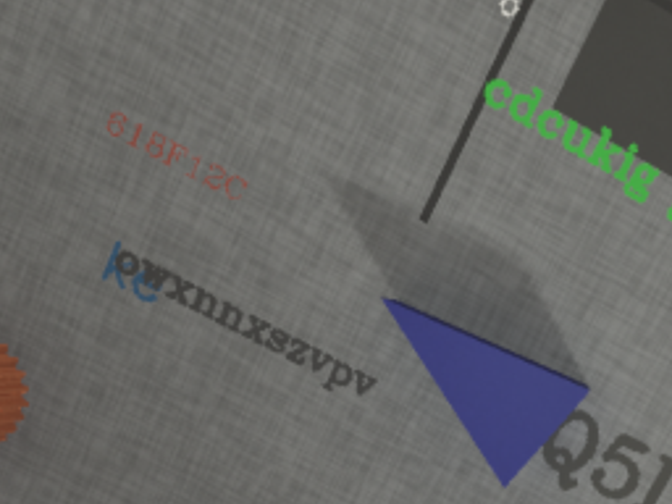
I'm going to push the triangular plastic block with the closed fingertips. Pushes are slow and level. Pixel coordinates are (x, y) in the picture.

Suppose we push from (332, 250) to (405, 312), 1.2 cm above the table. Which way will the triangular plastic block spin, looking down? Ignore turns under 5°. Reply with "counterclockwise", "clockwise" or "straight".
straight
